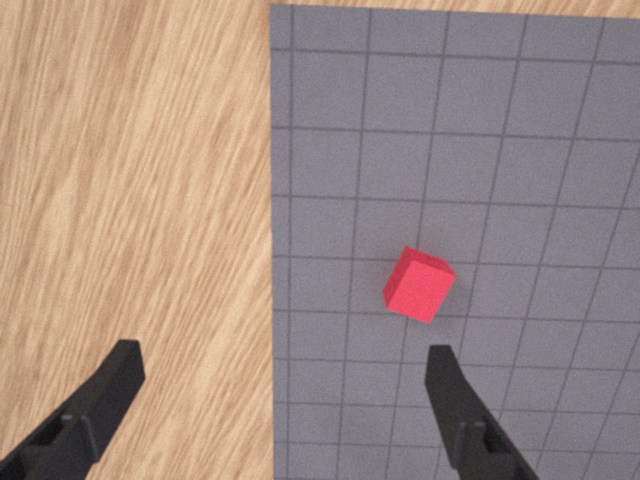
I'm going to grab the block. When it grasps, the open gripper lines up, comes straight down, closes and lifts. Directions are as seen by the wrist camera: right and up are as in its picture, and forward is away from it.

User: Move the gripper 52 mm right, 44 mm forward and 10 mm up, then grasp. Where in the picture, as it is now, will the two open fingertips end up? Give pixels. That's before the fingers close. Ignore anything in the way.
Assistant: (311, 306) and (523, 310)

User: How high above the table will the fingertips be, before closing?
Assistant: 23 mm

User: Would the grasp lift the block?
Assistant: No.
